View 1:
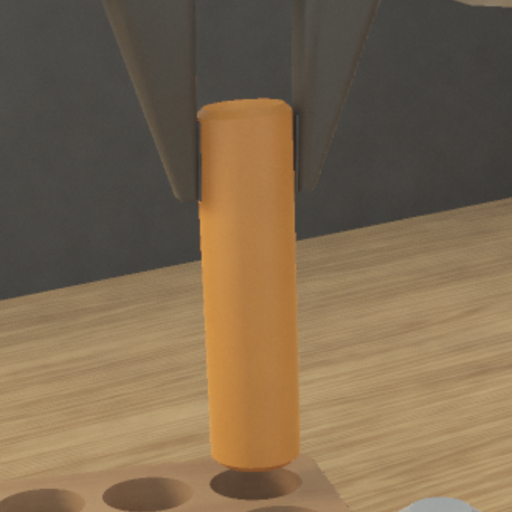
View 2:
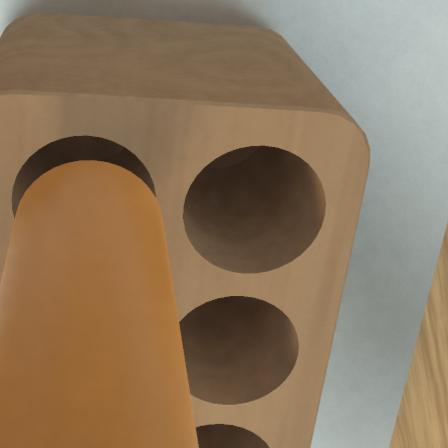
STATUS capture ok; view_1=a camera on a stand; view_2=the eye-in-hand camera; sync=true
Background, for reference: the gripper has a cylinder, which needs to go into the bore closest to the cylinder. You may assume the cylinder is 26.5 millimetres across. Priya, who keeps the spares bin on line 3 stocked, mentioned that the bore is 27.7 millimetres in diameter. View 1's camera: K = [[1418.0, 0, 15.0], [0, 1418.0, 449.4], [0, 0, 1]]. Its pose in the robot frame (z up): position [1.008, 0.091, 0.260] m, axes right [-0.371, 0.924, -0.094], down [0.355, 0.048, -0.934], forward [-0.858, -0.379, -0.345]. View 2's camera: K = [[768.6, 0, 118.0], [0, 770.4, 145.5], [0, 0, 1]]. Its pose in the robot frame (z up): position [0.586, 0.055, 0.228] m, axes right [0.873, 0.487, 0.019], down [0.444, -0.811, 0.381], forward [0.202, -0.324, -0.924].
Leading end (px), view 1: (255, 458)
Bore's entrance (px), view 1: (255, 482)
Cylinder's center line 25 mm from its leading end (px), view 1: (253, 379)
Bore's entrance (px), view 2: (84, 202)
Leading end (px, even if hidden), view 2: (89, 223)
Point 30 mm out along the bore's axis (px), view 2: (79, 289)
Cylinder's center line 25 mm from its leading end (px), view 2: (86, 301)
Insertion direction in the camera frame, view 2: [-0.02, -0.38, 0.92]
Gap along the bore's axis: 8.4 mm
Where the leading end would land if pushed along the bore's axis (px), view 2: (89, 202)
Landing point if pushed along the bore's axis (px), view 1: (256, 483)
